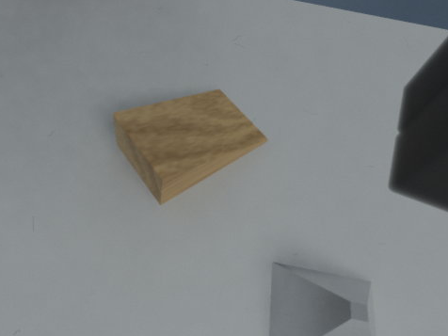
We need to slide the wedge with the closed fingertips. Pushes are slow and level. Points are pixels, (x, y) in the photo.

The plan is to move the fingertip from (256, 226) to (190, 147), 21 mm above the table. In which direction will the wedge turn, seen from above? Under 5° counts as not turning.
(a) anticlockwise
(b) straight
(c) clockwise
b
